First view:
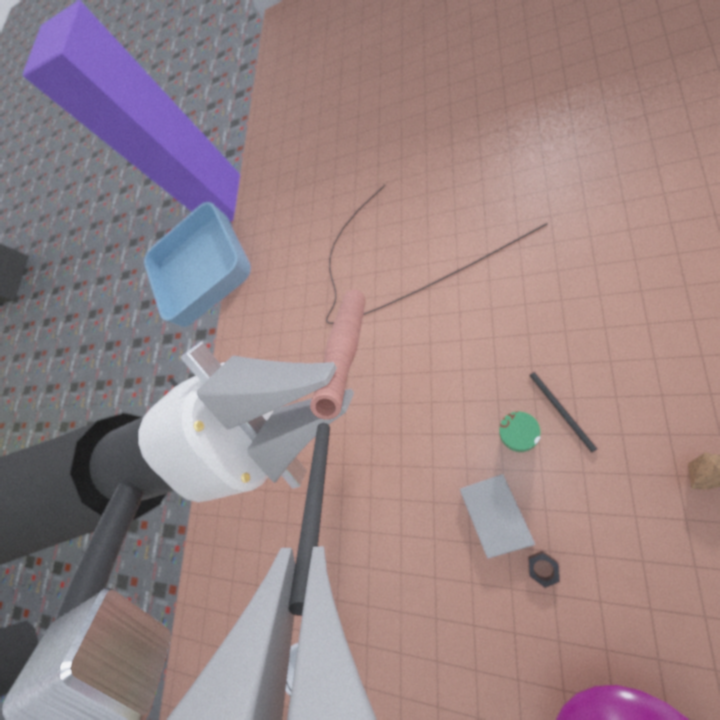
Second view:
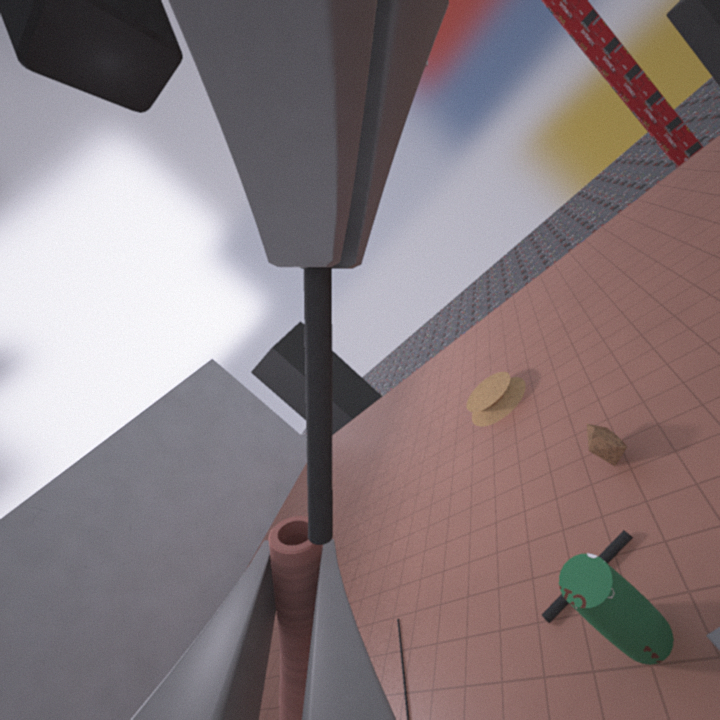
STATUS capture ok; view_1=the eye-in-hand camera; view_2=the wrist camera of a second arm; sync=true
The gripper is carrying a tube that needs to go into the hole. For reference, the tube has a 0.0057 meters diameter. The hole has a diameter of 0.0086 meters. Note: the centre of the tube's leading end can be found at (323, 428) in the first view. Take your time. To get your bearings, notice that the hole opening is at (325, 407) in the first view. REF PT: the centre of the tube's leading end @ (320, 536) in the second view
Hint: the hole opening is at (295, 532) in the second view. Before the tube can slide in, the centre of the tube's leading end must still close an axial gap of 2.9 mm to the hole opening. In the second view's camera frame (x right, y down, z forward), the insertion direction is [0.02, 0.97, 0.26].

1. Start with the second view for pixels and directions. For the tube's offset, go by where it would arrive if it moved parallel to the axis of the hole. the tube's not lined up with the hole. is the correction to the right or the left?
to the left
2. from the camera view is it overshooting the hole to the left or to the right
to the right
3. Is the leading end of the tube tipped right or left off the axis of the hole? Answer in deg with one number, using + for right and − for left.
-3
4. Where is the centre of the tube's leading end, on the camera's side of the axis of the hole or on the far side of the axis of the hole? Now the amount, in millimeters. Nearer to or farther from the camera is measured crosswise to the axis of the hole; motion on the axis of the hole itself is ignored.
Camera's side, 6.1 mm
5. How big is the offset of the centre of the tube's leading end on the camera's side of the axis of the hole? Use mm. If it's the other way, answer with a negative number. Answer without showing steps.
6.1
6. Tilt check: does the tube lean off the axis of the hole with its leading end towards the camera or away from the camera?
Towards
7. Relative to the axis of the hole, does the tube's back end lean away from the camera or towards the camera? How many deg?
Away, 3°
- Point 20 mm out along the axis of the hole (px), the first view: (317, 438)
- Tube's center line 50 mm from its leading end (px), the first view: (310, 532)
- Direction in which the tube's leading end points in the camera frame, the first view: [-0.01, -0.44, 0.90]
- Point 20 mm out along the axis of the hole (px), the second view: (289, 459)
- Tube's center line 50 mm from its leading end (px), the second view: (318, 318)
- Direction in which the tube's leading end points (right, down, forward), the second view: [-0.01, 0.98, 0.20]
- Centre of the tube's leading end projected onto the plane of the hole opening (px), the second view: (321, 547)
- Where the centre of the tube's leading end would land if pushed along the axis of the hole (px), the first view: (324, 424)
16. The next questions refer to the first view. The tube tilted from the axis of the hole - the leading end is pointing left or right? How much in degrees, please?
Left, 4°
